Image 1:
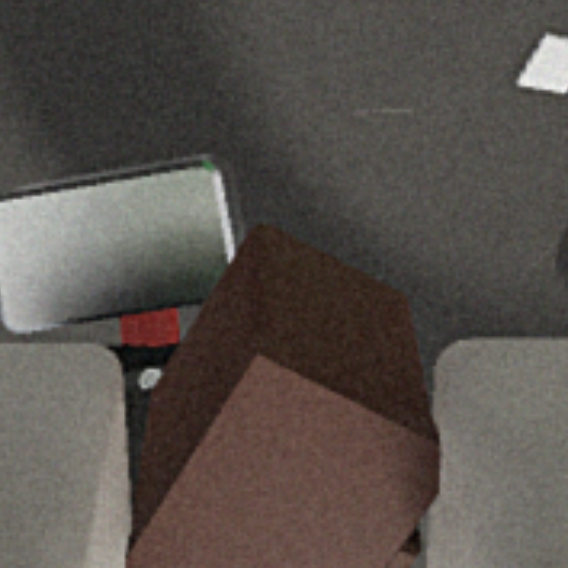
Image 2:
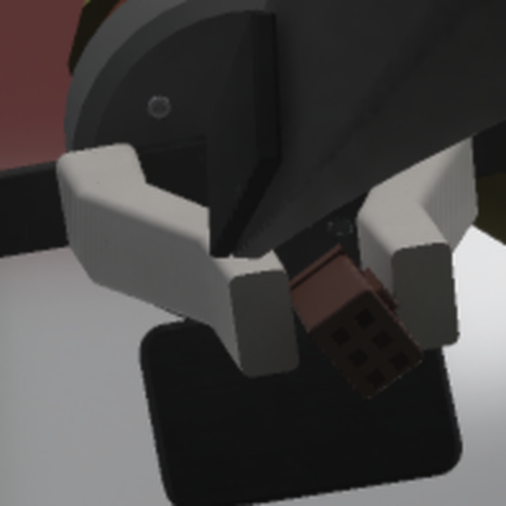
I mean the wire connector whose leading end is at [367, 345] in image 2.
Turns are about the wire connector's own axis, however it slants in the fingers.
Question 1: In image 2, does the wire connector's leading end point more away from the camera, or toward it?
Toward
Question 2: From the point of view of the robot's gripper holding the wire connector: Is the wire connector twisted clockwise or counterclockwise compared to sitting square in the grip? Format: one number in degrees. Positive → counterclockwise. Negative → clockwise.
-30.3
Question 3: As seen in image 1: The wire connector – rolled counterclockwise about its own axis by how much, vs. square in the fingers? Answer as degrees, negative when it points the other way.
-30.3
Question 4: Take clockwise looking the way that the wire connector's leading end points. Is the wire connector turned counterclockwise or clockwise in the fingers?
Clockwise
